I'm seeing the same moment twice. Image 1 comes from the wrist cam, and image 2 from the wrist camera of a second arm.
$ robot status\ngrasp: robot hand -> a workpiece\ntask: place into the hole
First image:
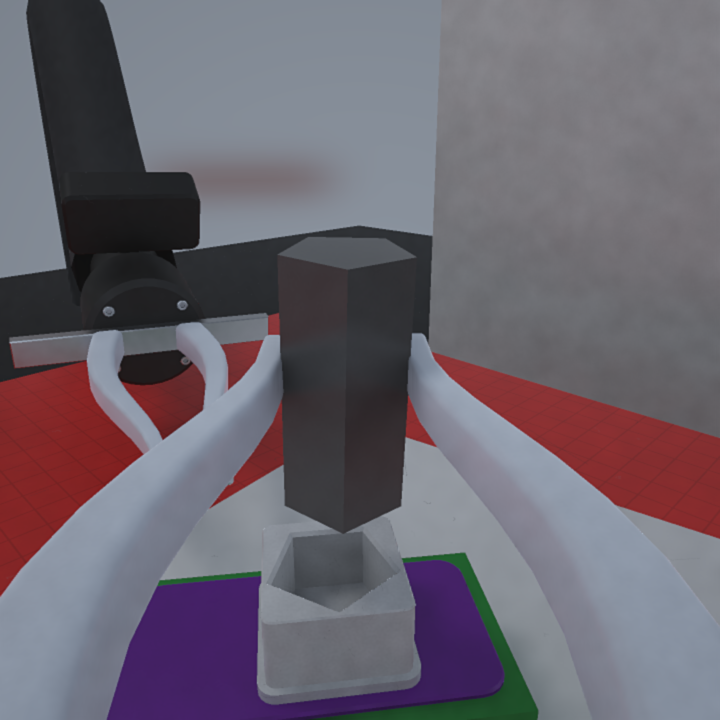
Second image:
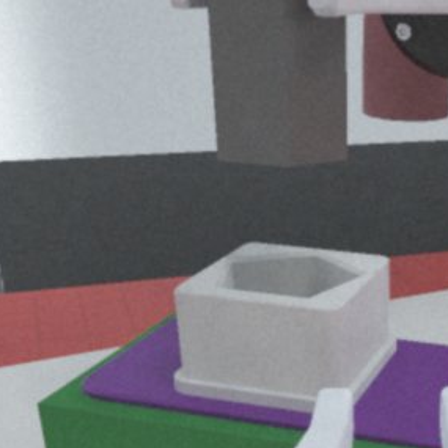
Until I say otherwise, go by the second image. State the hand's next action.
Tilt the workpiece's upper end 4° closer to the camera, pivoting on its bottom. Twist it 6° counterclockwise, as seen from its upper end. Shift the workpiece 0.58 cm closer to the camera. Then guide it straight in.
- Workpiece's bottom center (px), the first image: (343, 494)
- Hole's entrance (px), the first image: (332, 562)
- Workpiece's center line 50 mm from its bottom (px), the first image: (346, 298)
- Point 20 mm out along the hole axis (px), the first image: (331, 497)
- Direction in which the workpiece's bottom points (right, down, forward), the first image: [-0.02, 0.91, 0.40]
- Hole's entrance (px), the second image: (287, 272)
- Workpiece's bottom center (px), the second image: (281, 157)
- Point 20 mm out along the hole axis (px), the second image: (283, 181)
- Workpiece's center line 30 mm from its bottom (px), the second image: (275, 5)
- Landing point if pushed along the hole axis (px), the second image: (286, 264)
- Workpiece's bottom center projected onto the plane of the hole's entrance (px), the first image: (344, 575)

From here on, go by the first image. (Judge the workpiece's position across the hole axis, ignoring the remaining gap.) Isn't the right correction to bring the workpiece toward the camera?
No

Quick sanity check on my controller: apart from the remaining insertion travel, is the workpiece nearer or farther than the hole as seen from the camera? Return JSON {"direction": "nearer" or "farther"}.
{"direction": "nearer"}
